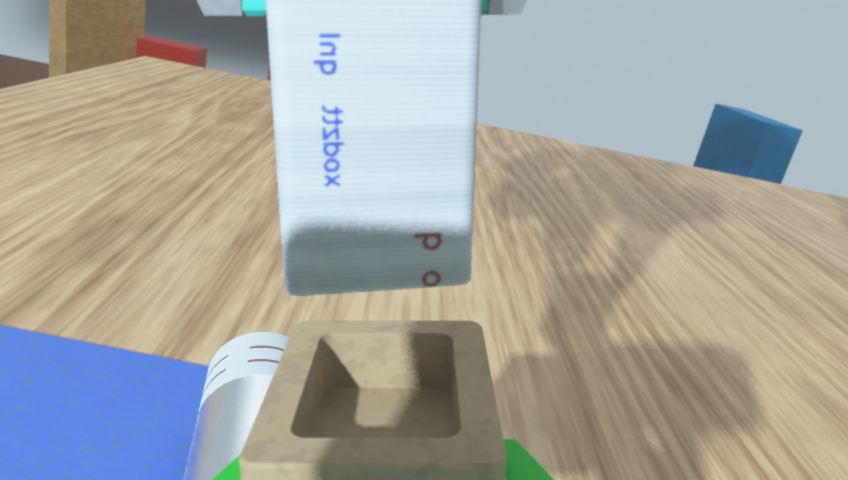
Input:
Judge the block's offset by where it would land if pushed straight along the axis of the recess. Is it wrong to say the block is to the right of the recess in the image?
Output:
Yes

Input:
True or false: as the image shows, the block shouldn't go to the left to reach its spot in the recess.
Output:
True

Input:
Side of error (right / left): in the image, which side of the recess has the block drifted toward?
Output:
Left

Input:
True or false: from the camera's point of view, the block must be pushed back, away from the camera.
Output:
True

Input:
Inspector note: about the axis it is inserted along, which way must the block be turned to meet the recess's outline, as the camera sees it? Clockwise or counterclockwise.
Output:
clockwise

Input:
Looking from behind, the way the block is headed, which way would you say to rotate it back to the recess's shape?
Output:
Clockwise.
